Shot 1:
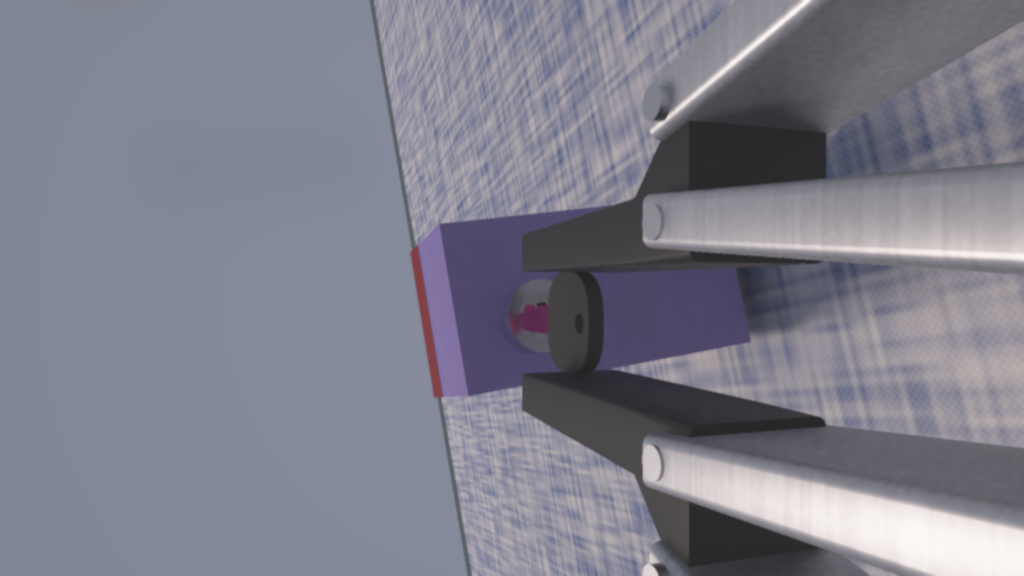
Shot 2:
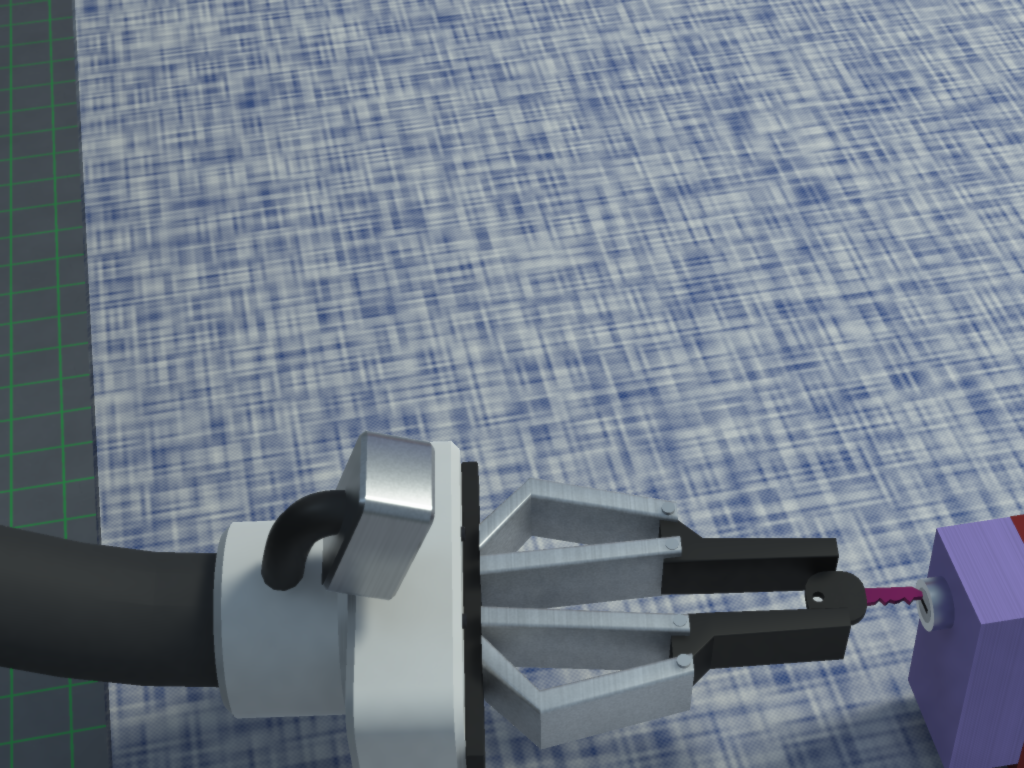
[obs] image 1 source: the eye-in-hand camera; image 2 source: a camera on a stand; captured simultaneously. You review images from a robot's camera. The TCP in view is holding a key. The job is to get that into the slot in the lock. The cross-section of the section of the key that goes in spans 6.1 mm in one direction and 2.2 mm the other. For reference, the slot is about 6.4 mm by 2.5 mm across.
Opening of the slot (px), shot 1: [543, 315]
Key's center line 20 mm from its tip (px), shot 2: [862, 597]
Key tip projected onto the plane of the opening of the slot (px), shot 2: [926, 594]
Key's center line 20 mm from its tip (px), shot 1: [556, 320]
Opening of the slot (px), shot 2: [924, 605]
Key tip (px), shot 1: [523, 316]
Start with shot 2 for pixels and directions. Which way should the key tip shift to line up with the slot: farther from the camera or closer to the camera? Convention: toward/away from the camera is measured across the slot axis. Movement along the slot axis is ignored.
Farther
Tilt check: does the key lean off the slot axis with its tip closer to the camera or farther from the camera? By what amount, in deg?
4.9° closer
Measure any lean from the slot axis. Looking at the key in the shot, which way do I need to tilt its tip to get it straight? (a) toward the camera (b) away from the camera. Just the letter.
b
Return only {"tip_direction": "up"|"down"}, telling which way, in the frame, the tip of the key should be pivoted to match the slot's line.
{"tip_direction": "up"}
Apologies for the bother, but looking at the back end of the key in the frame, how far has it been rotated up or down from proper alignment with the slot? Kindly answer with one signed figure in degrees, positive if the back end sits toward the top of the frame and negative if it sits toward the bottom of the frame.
+6.8°
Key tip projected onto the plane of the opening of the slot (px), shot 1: [520, 317]
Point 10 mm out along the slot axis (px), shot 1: [559, 310]
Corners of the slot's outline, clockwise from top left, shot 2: [921, 595], [928, 610], [927, 614], [920, 600]
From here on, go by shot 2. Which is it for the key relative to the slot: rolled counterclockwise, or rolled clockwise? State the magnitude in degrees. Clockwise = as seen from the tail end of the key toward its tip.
7.7° clockwise
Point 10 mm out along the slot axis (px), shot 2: [896, 609]
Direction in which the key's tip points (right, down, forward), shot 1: [-0.33, 0.00, 0.94]
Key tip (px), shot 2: [922, 595]
